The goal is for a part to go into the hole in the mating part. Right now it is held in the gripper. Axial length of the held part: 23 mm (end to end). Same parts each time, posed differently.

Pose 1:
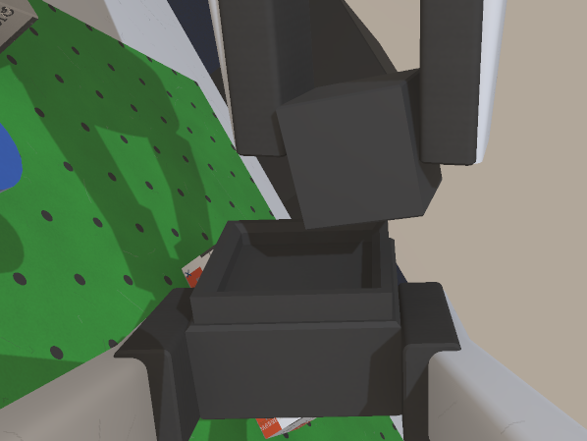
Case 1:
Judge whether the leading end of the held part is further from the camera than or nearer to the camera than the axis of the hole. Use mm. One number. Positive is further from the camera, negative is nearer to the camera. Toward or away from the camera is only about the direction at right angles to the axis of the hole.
-1.8

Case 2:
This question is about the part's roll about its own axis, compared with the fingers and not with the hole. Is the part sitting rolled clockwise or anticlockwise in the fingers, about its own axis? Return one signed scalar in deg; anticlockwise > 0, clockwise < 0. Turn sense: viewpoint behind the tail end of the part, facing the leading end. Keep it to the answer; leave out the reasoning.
0

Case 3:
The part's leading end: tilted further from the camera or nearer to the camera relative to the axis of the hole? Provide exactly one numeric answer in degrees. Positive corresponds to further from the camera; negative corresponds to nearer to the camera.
-6
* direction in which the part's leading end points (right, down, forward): [0.20, 0.91, 0.37]
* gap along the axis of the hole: 10.0 mm

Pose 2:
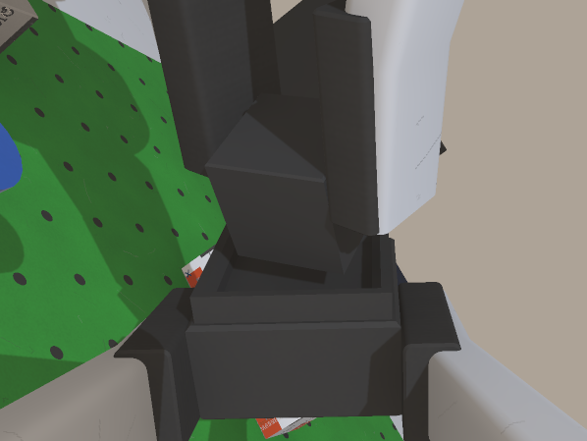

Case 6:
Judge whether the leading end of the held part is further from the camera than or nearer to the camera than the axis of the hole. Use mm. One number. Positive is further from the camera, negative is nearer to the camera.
0.9

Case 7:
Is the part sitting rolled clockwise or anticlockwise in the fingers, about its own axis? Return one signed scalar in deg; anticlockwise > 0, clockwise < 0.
15

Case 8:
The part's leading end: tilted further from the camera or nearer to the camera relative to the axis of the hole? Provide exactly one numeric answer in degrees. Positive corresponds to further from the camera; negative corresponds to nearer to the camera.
19
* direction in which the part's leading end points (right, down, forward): [0.12, 0.66, 0.74]
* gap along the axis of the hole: 5.0 mm

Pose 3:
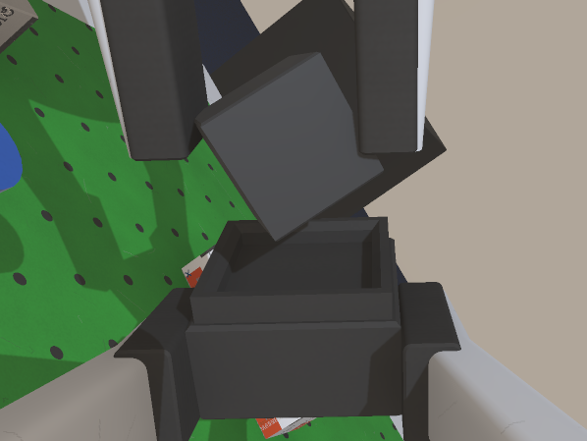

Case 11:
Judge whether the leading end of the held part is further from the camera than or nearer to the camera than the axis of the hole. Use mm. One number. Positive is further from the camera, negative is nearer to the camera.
-5.8

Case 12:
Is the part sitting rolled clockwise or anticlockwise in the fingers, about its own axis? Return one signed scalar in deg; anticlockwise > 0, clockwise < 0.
21

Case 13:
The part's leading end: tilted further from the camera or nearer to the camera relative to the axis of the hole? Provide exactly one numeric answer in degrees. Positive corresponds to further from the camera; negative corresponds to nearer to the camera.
-4
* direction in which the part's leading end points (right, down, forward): [0.47, 0.78, 0.40]
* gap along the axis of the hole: 13.7 mm

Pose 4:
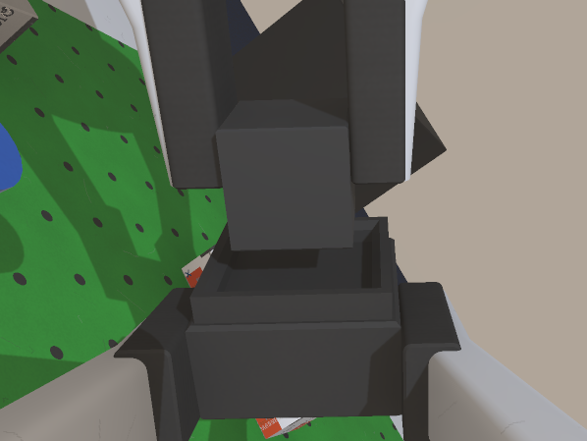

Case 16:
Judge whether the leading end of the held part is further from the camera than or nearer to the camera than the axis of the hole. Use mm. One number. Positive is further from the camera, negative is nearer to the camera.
0.0

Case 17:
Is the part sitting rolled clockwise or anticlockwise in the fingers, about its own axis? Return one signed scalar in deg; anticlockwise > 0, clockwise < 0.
0

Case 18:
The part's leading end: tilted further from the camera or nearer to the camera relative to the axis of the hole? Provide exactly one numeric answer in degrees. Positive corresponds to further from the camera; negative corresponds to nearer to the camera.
0
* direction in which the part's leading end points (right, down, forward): [0.03, 0.88, 0.47]
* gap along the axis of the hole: 5.5 mm

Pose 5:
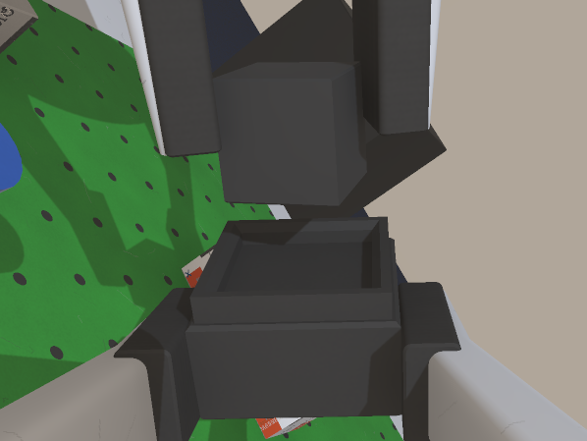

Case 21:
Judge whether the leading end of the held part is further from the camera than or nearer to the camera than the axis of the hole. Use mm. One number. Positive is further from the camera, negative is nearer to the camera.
4.4

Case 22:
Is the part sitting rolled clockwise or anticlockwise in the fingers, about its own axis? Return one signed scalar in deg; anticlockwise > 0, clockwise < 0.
-27

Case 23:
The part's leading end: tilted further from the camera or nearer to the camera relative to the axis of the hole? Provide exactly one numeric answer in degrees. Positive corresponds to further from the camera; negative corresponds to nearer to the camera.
-3
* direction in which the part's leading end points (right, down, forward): [0.04, 0.90, 0.43]
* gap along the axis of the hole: 12.1 mm
